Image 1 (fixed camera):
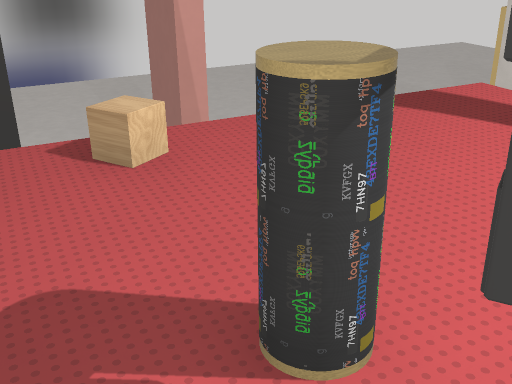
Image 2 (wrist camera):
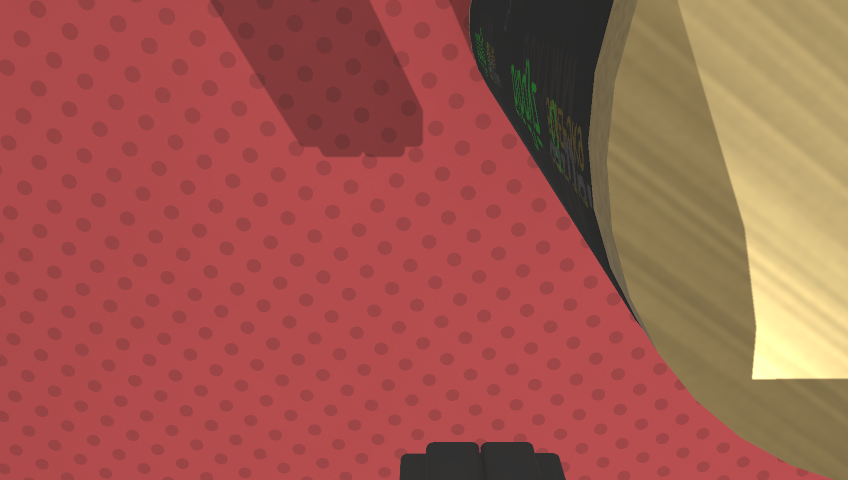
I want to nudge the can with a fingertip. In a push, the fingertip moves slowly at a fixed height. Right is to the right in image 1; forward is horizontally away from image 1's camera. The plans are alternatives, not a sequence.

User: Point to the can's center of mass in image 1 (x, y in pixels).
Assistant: [320, 212]

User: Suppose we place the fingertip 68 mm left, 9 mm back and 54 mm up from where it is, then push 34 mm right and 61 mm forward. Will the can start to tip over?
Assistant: Yes.

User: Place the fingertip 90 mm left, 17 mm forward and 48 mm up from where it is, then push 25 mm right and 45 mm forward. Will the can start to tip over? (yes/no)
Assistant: yes
